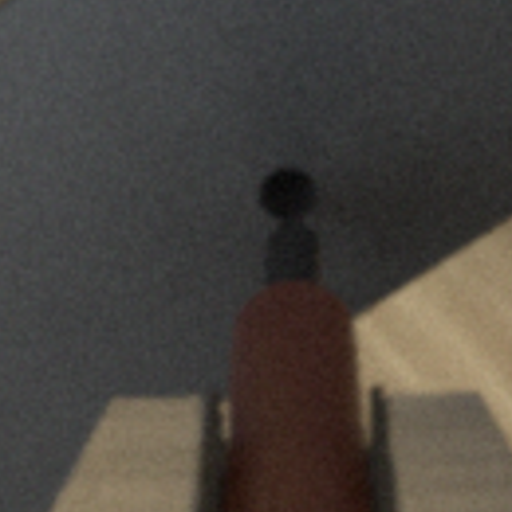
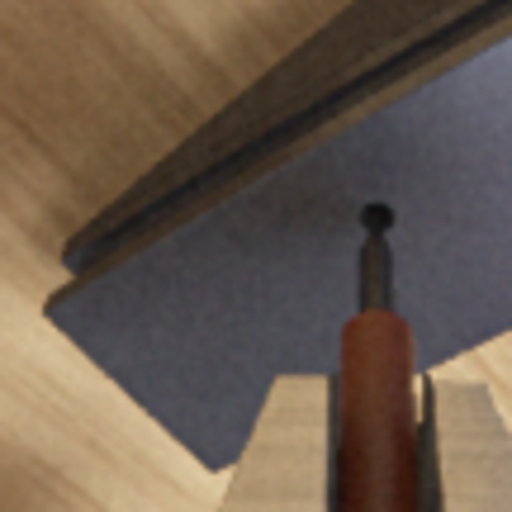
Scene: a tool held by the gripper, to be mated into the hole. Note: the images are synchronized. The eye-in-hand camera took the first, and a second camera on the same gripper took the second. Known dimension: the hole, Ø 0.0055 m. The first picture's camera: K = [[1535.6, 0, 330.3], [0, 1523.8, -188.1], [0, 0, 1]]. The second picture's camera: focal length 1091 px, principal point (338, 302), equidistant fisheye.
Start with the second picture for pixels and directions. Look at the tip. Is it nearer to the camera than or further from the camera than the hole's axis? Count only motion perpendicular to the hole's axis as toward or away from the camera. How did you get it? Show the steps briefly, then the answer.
The second picture: tip at (375, 222), hole at (377, 217)
The first picture: tip at (292, 214), hole at (288, 194)
Let g be the gap along the axis, d the offset away from the second picture's camera, and s the offset to the right in the second picture
s ≈ -0.3 mm
In the second picture it looks 0.7 mm out along the axis: 0.55 g + 0.83 d = 0.7
In the first picture it looks 1.8 mm out along the axis: 0.48 g - 0.88 d + 0.06 s = 1.8
Solving: g = 2.4 mm, d = -0.8 mm
=> Nearer
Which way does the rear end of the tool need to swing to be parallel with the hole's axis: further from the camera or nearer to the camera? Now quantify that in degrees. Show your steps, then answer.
Tip at (375, 222)
30 mm back along its center line: (377, 379)
If it were straight, that would be at (379, 361)
The difference has a component of 18.6 px further from the camera
At about 6.15 px/mm, that's 18.6 / 6.15 = 3.0 mm
Its rear end leans asin(3.0 / 30) = 6° that way, so its tip points nearer to the camera
=> Nearer, 6 degrees
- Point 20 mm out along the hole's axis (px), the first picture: (288, 319)
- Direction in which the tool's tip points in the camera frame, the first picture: [-0.03, -0.15, 0.99]
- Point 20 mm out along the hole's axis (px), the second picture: (379, 303)
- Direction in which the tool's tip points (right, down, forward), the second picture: [0.02, -0.69, 0.72]
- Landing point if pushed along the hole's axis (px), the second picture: (375, 213)
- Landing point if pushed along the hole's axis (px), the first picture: (291, 201)
